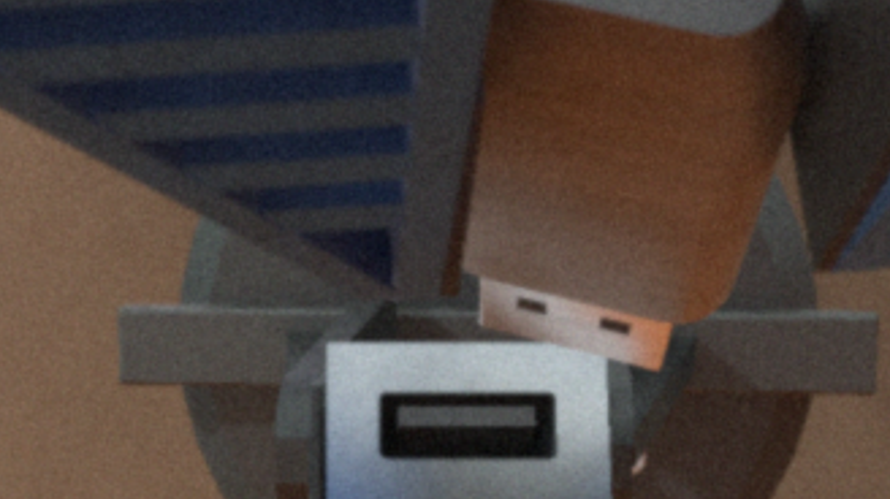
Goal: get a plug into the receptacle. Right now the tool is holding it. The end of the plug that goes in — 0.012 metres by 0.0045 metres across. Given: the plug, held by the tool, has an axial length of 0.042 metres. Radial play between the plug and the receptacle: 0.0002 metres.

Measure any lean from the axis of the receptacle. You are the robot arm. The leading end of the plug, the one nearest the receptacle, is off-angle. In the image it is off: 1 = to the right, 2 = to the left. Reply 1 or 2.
1
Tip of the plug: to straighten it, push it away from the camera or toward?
Away
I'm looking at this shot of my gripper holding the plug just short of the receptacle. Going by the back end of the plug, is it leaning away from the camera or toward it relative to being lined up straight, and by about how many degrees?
Away from the camera, 2°
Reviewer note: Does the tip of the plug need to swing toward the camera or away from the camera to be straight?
The tip needs to swing 2° away from the camera.
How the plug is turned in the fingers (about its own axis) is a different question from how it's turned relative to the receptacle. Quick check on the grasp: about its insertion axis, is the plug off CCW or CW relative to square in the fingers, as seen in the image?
CW
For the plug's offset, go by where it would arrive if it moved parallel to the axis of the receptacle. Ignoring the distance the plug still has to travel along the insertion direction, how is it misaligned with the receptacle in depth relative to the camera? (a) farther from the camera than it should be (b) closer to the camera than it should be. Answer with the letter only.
a
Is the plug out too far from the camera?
Yes
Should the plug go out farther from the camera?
No
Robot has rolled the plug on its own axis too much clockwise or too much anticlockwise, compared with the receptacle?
clockwise
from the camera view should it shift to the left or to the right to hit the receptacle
to the left
